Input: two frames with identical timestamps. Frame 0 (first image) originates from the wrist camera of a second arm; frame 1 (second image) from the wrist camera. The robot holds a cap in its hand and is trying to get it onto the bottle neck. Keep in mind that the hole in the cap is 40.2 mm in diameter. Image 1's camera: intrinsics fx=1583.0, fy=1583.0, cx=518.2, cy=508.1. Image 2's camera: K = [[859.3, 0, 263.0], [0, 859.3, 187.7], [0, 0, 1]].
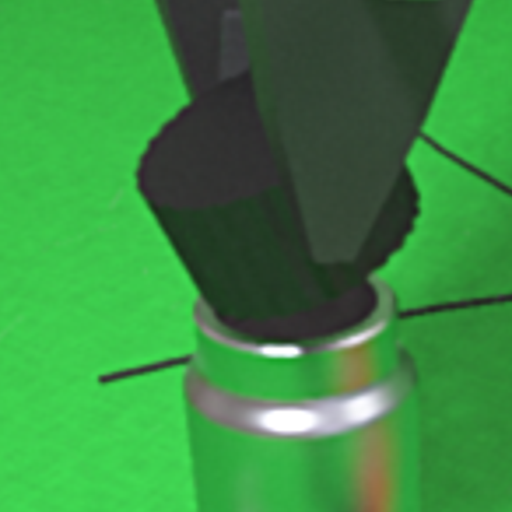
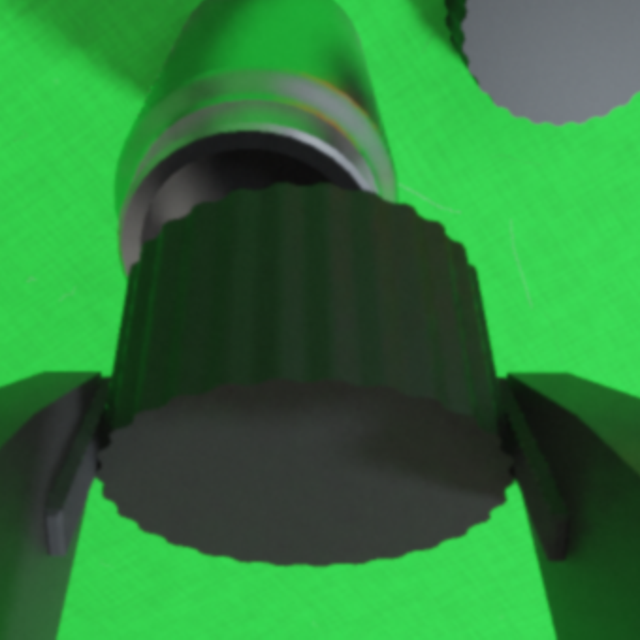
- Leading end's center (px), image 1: (308, 238)
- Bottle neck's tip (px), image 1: (295, 300)
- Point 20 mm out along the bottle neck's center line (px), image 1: (288, 203)
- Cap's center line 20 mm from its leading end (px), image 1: (261, 148)
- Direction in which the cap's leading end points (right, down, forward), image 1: [0.32, 0.67, 0.67]
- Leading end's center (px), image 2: (301, 305)
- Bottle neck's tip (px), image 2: (250, 251)
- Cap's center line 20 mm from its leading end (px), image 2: (302, 452)
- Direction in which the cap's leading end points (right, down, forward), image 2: [0.02, -0.72, 0.70]
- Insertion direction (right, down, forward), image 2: [0.03, -0.41, 0.91]
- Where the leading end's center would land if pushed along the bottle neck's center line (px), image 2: (301, 246)
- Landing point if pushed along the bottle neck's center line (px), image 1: (313, 316)
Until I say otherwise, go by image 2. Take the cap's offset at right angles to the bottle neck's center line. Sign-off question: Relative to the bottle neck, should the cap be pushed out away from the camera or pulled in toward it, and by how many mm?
Out away from the camera, 1.3 mm
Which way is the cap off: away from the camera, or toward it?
toward
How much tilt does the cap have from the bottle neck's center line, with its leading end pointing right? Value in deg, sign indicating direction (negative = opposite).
-1
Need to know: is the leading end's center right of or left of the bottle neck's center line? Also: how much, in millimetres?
Right, 7.2 mm
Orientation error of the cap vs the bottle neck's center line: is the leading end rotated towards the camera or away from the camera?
Towards
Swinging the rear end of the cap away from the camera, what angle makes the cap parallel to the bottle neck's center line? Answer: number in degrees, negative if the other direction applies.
-22
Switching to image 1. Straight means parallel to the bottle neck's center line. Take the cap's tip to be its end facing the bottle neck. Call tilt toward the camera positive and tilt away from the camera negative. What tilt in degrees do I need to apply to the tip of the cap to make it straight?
+7°
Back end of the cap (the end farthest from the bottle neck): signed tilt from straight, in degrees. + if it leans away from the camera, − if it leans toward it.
-7°
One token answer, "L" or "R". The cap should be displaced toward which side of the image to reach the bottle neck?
L
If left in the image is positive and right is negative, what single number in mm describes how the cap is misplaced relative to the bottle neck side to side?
-3.1 mm
